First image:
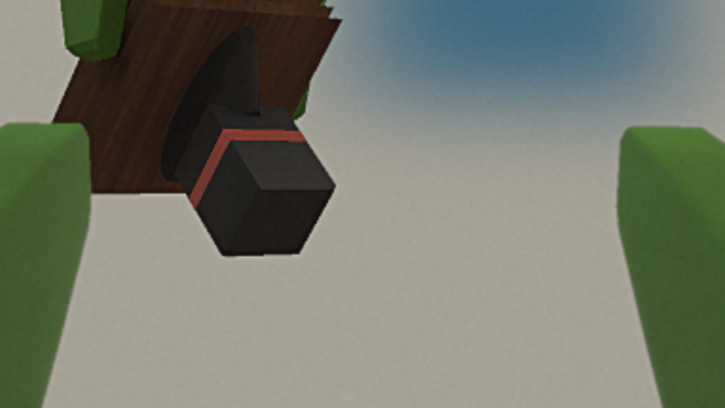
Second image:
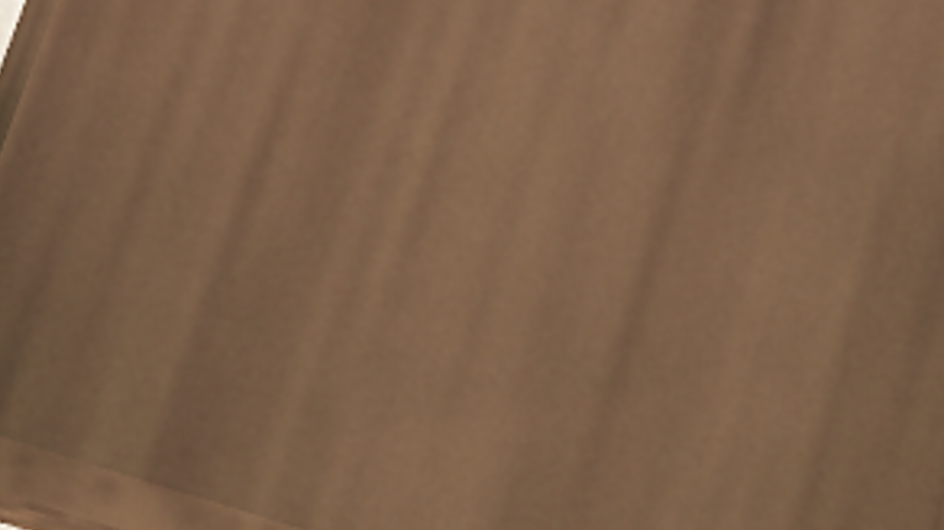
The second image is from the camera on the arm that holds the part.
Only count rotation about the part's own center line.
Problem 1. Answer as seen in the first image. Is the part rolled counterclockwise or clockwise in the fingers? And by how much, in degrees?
16° counterclockwise
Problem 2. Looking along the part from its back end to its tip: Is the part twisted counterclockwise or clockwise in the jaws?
Clockwise
